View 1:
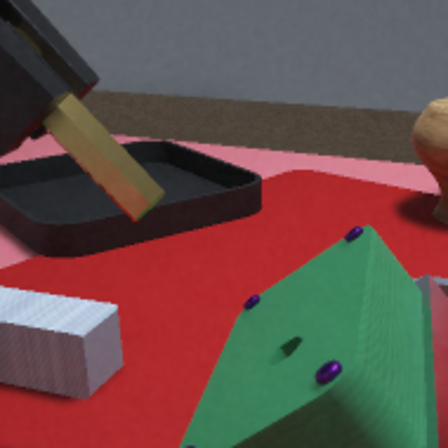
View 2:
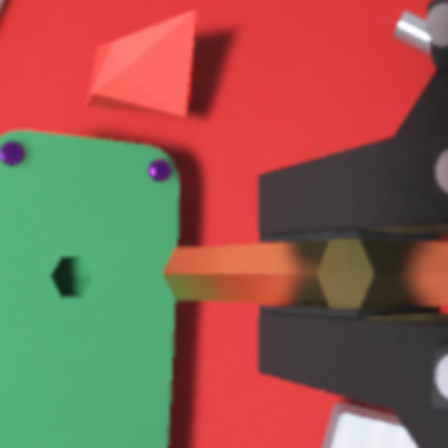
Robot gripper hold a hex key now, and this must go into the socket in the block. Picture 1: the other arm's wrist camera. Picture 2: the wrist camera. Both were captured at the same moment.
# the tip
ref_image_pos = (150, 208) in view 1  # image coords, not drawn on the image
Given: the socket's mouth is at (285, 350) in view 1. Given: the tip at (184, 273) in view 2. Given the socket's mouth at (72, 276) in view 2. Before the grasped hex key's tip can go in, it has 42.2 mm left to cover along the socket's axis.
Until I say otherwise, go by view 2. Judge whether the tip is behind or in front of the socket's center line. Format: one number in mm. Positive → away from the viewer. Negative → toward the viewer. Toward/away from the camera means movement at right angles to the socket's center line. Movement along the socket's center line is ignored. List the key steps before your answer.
View 2: tip at (184, 273), socket at (72, 276)
View 1: tip at (150, 208), socket at (285, 350)
Let g be the gap along the axis, d the offset away from view 2's camera, and s the offset downward in view 2
s ≈ -0.3 mm
In view 2 it looks 18.9 mm out along the axis: 0.39 g + 0.92 d = 18.9
In view 1 it looks 40.5 mm out along the axis: 0.95 g + 0.11 d + 0.28 s = 40.5
Solving: g = 42.4 mm, d = 2.6 mm
Answer: +2.6
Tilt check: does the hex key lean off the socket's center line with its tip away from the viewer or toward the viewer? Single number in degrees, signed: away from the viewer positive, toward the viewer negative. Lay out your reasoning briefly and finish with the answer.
If it were straight, the hex key would be seen about 31° from end-on
It's seen about 35° from end-on
Its rear end leans 35 - 31 = 4° away from the viewer, so its tip points toward the viewer
Answer: -4
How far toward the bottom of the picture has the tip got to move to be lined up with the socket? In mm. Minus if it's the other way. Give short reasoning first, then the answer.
Tip at (184, 273), socket at (72, 276)
Gap along the axis ≈ 42.2 mm
Pushed straight in, it lands at (84, 275)
Its miss has a component of 1.5 px toward the top of the picture
Scale that way ≈ 4.62 px/mm
Offset = 1.5 / 4.62 = 0.3 mm
Answer: +0.3
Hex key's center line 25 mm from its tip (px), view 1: (64, 118)
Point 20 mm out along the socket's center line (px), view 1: (228, 281)
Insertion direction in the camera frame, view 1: [0.62, 0.76, 0.20]
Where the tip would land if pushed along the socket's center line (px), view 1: (274, 358)
